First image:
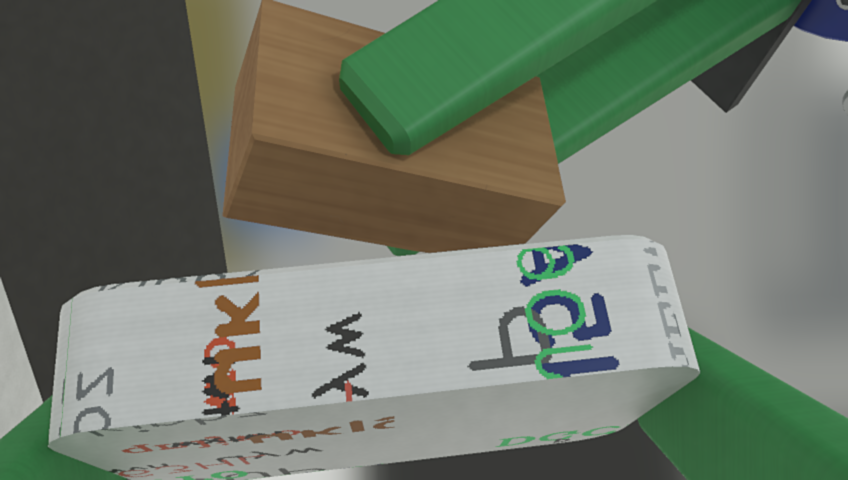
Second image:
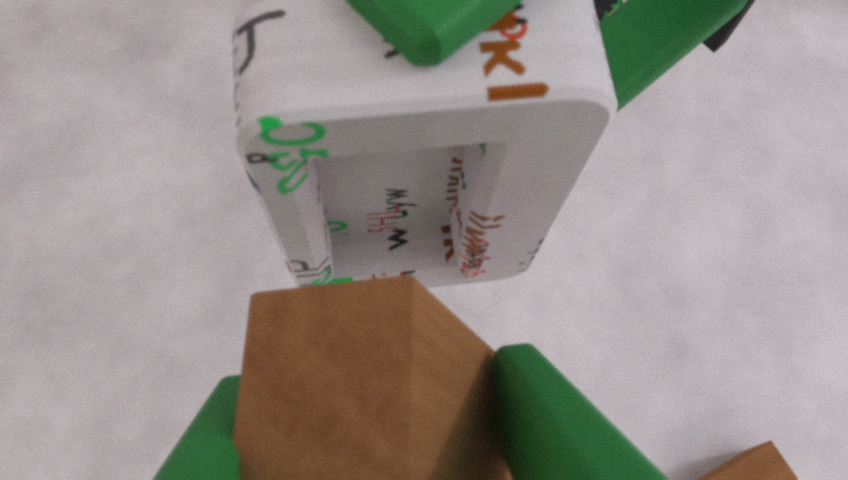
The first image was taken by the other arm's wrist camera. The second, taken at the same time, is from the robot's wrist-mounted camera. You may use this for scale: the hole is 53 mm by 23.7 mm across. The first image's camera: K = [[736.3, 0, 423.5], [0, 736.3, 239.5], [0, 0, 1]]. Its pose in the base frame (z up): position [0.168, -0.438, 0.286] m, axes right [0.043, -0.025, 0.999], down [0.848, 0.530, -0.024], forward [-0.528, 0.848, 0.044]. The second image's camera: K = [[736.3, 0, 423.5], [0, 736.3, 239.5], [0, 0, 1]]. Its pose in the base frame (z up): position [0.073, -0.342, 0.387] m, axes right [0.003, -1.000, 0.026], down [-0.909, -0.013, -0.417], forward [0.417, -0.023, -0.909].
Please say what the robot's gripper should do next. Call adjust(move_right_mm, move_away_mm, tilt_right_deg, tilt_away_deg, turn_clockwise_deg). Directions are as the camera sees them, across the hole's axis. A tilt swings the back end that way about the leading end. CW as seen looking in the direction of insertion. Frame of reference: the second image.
adjust(-0.3, 7.1, 8, 3, 23)

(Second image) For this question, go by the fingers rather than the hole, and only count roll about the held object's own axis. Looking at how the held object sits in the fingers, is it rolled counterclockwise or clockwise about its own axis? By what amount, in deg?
22.6° counterclockwise
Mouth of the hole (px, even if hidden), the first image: x=361, y=331
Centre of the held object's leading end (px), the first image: x=396, y=211
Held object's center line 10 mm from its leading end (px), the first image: x=393, y=161
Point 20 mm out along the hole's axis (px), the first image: x=350, y=208
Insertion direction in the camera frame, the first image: [0.12, 0.90, -0.42]
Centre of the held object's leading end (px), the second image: x=411, y=340
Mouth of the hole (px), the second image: x=397, y=233
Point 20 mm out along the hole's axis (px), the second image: x=411, y=358
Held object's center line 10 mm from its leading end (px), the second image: x=409, y=412
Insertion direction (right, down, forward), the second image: [-0.12, -0.93, 0.34]
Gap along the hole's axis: 18.7 mm
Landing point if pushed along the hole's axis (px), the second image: x=397, y=216
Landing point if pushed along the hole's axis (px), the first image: x=409, y=326

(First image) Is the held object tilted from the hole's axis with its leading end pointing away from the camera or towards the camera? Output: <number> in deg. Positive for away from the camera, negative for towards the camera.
-8.2

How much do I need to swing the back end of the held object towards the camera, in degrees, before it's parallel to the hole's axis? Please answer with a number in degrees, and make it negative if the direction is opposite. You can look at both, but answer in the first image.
8.2
